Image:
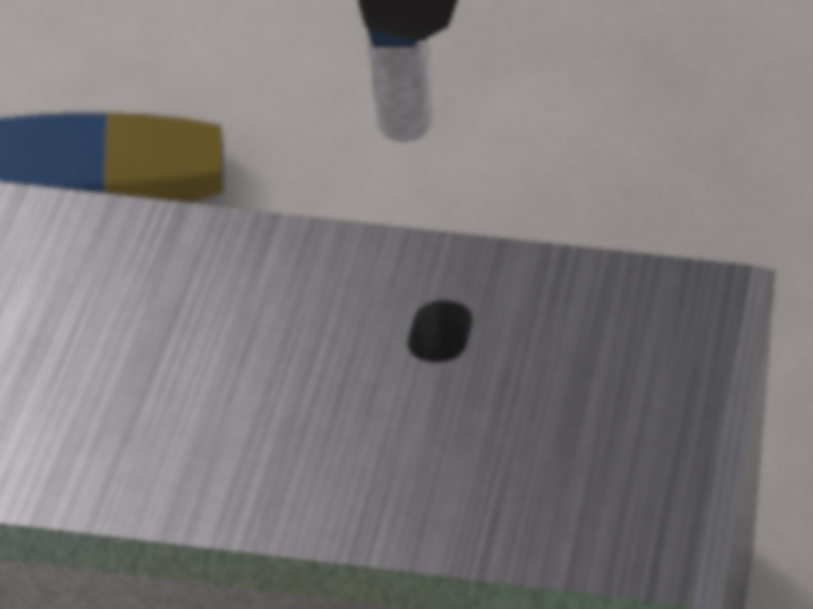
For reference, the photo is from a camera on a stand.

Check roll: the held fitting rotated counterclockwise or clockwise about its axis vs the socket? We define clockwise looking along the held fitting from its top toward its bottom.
counterclockwise

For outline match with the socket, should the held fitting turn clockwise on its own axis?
yes

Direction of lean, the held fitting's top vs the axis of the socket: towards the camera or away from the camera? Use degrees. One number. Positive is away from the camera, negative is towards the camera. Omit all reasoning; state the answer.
-13

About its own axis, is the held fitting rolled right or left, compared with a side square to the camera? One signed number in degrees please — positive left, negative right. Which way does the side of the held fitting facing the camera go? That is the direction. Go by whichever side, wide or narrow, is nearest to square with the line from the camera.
3

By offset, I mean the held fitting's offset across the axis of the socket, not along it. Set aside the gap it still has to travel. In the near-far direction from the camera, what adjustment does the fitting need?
Move it farther from the camera.

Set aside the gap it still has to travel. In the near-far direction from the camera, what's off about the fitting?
It's too near the camera.
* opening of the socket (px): (440, 331)
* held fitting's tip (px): (404, 106)
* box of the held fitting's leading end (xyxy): [375, 70, 432, 143]
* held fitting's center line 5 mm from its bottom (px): (399, 55)
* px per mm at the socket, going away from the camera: 9.0
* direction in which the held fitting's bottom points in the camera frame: [-0.01, 0.51, 0.86]
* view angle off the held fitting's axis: 40°

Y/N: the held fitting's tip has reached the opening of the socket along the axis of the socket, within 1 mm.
no
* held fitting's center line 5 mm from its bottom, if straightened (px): (401, 43)
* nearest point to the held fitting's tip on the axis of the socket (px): (428, 9)
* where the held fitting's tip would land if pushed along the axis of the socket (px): (419, 430)
